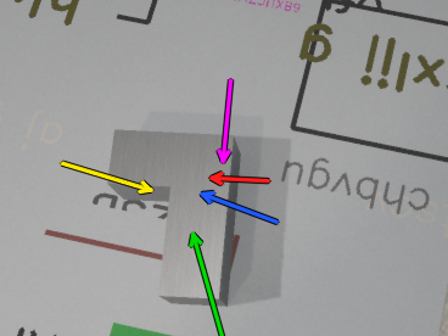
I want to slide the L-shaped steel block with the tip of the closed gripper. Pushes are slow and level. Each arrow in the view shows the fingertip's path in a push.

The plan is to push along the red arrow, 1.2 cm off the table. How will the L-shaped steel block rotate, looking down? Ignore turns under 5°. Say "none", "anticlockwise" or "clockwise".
anticlockwise
